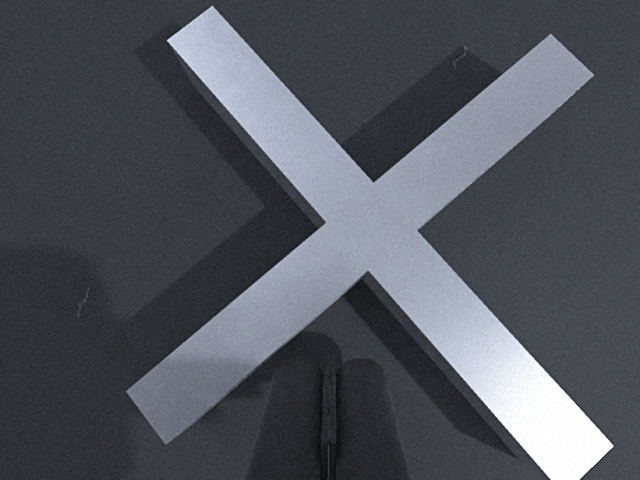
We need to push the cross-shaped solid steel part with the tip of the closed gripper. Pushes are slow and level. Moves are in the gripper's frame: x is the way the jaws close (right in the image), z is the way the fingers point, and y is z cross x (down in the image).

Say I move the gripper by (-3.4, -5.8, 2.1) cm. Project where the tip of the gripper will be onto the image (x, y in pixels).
(217, 156)

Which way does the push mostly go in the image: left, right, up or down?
up

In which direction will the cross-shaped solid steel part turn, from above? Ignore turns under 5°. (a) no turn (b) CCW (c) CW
c
